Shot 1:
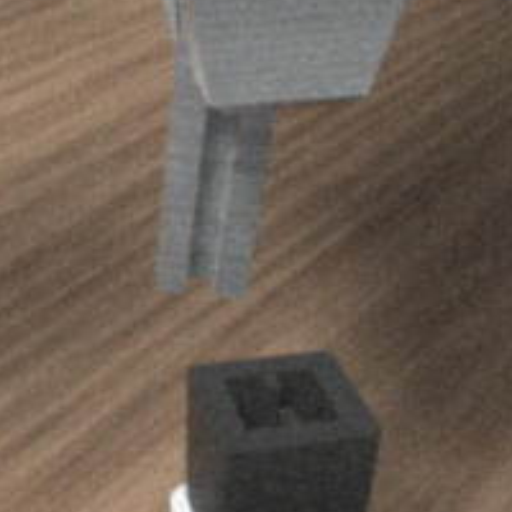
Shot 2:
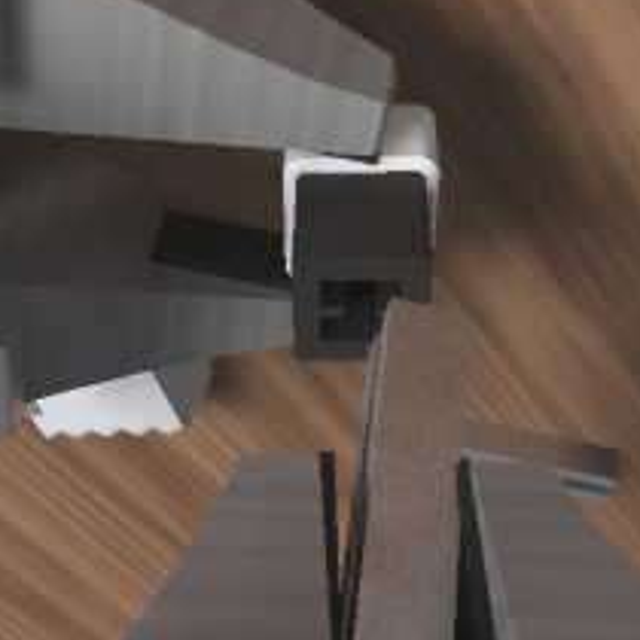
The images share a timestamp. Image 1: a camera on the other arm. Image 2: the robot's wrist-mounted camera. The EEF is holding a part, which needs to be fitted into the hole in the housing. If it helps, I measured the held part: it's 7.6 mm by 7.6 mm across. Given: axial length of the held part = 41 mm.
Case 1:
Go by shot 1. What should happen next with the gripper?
Tilt the part's tail end 6 deg to the left and 4 deg further from the camera, pivoting on its leading end. Turn it 14 deg anticlockwise, as seen from its tail end. Move the part 8 mm to the right and 3 mm nearer to the camera. Then slide it straight in.
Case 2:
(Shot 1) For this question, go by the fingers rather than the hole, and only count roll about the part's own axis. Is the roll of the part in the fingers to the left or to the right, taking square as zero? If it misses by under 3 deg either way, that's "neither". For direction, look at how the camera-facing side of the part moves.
left
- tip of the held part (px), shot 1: (200, 271)
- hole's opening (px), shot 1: (279, 397)
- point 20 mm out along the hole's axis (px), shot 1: (298, 176)
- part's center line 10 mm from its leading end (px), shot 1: (214, 158)
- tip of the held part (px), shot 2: (418, 333)
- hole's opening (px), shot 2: (360, 312)
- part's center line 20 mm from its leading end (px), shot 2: (403, 504)
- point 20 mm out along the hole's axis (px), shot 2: (362, 451)
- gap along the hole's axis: 10 mm
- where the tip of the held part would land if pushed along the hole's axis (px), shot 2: (414, 265)
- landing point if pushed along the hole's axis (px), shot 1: (198, 375)
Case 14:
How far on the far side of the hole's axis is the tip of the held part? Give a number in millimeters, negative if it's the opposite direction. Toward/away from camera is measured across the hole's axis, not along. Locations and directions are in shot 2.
-6
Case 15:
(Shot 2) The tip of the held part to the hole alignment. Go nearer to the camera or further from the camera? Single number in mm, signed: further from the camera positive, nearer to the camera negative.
6
